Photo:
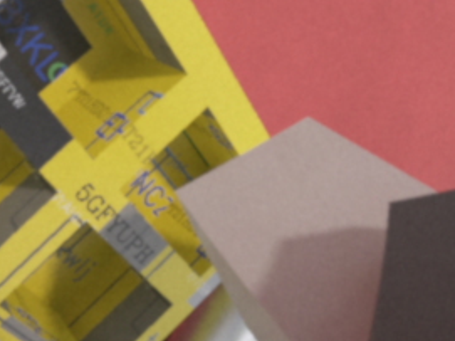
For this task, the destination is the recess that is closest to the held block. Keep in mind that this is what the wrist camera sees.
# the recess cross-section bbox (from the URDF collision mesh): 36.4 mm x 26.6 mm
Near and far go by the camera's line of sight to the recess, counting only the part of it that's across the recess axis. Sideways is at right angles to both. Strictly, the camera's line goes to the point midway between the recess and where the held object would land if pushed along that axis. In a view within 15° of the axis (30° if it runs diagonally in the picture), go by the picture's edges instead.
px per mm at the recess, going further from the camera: 3.2
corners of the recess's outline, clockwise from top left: (118, 189), (208, 105), (271, 204), (200, 278)

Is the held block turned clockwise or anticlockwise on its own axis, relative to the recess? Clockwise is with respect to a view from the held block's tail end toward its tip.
clockwise

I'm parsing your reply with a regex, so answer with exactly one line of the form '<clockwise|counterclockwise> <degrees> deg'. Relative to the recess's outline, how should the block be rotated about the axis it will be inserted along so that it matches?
counterclockwise 11 deg

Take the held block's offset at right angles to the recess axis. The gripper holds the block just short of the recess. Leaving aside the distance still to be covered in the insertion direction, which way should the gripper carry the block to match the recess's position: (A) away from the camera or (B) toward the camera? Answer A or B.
A

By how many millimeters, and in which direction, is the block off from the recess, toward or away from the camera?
9.2 mm toward the camera
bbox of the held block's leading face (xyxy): [178, 120, 348, 322]
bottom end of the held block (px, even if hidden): (273, 229)

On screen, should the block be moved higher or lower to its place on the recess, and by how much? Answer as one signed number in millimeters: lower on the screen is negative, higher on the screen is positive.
-2.9 mm

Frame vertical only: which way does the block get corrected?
Toward the bottom
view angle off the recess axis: 42 deg

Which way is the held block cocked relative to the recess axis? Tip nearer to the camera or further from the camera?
further

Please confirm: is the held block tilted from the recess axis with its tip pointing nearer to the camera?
no
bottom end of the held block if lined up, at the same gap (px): (290, 259)
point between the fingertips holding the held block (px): (429, 319)
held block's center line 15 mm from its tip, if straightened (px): (332, 267)
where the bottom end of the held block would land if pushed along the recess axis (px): (185, 170)
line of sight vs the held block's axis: 41 deg
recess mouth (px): (203, 198)
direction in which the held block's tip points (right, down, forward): [-0.43, -0.24, 0.87]
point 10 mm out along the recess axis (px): (228, 216)
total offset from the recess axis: 9.6 mm
